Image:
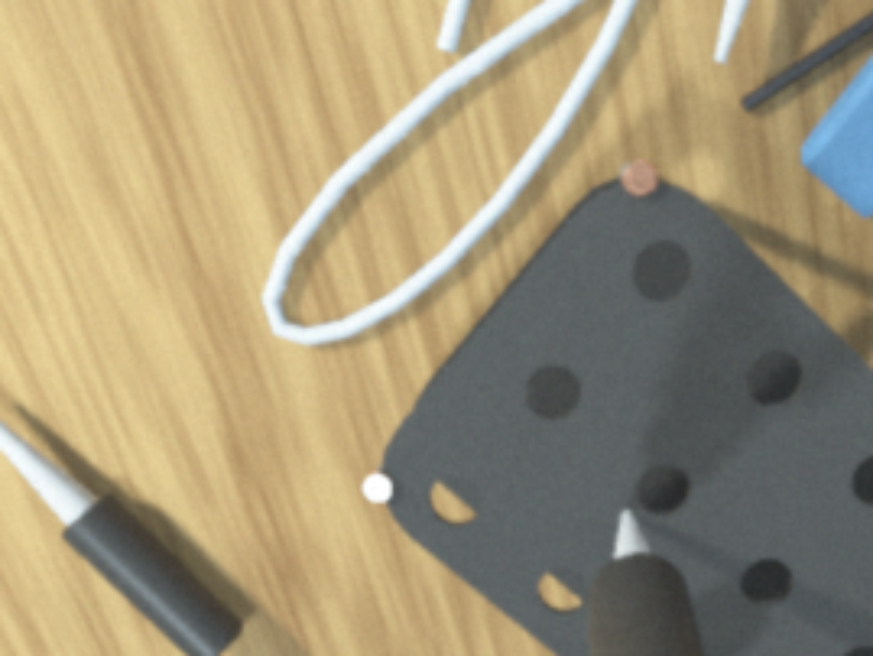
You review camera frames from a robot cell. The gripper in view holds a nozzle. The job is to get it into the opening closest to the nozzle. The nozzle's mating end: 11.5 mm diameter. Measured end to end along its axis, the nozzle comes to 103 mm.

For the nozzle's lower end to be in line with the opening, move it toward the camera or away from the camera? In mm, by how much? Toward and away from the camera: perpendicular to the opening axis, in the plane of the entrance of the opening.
Toward, 3.5 mm
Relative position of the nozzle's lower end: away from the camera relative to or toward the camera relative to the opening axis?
Away
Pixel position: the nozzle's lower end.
[627, 515]
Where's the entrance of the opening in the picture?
[663, 490]
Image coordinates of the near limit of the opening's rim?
[659, 465]
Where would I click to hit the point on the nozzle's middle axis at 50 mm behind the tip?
[639, 604]
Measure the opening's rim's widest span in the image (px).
55 px
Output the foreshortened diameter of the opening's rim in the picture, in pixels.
51 px
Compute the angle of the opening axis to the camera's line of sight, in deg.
19 degrees
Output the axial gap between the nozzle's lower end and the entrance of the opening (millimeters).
1.7 mm
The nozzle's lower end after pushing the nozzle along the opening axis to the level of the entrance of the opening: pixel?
[626, 512]
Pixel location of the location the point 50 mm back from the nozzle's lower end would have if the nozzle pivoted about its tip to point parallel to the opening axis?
[639, 604]
